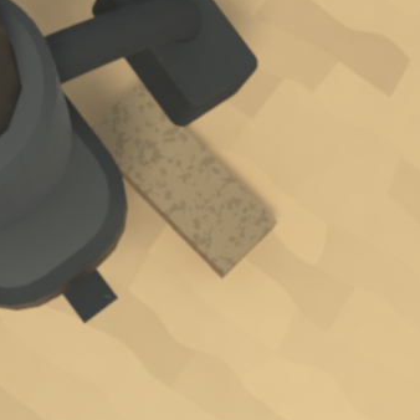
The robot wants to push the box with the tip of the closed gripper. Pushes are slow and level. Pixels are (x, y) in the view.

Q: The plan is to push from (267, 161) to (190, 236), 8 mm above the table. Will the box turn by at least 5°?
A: Yes.
